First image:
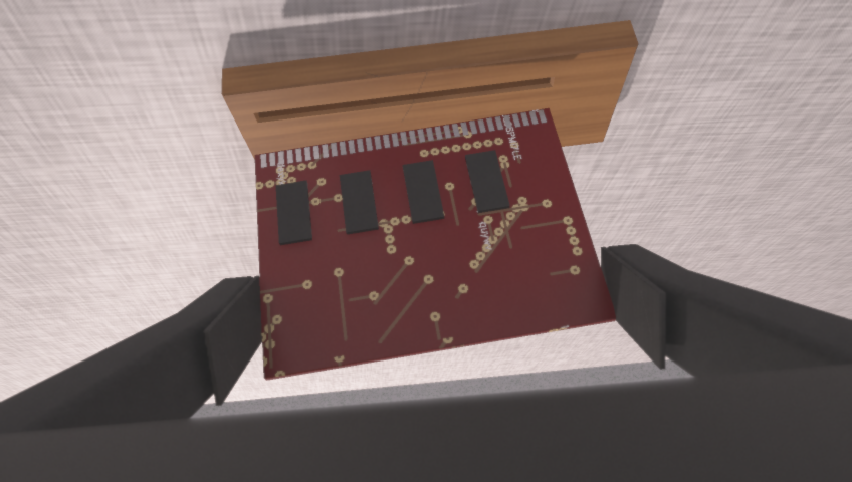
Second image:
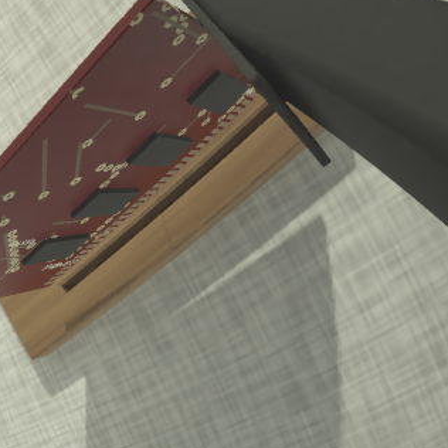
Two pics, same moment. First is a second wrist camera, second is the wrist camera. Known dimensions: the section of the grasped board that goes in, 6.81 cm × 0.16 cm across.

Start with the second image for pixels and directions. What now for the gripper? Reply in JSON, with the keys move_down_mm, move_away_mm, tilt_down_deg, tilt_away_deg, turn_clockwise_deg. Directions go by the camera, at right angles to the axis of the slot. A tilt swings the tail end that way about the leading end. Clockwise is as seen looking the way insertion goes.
{"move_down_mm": 1.9, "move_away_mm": 0.1, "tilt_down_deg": -3, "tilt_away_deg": -1, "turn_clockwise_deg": 0}
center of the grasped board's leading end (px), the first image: [403, 132]
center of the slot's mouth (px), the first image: [405, 100]
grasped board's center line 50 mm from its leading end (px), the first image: [440, 337]
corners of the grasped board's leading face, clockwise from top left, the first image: [260, 153], [543, 108], [542, 112], [262, 157]
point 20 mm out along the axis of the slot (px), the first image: [414, 172]
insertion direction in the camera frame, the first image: [-0.11, -0.89, 0.44]
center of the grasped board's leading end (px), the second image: [153, 189]
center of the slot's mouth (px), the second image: [168, 199]
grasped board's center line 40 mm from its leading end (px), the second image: [31, 192]
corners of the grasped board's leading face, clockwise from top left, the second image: [49, 277], [269, 73], [274, 79], [53, 283]
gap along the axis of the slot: 8.1 mm
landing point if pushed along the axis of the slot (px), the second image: [169, 190]
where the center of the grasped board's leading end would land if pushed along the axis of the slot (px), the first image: [399, 104]
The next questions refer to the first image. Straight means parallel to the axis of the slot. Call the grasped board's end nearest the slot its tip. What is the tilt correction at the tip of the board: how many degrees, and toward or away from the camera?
1.7° toward the camera
